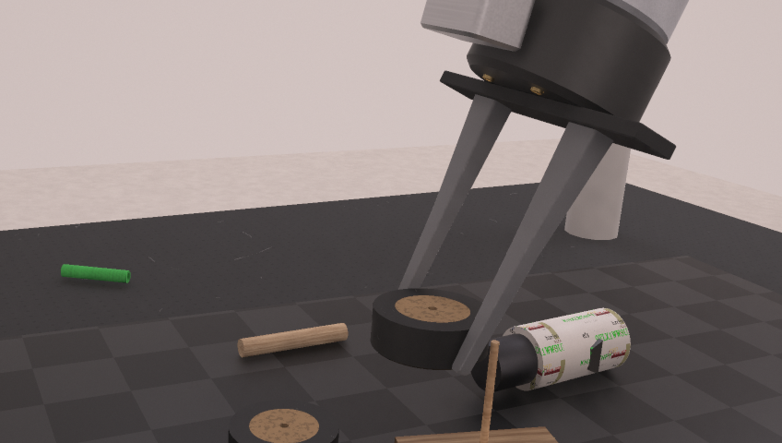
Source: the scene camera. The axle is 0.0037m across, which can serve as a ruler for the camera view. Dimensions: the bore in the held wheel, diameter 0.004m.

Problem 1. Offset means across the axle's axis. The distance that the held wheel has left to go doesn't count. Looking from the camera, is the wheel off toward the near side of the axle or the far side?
Near side
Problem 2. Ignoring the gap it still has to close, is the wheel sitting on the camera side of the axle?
Yes
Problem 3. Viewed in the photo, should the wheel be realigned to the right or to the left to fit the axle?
Right
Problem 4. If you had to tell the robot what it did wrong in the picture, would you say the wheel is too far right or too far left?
I'd say it's too far left.
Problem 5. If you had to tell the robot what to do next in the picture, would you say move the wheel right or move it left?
I'd say move it right.
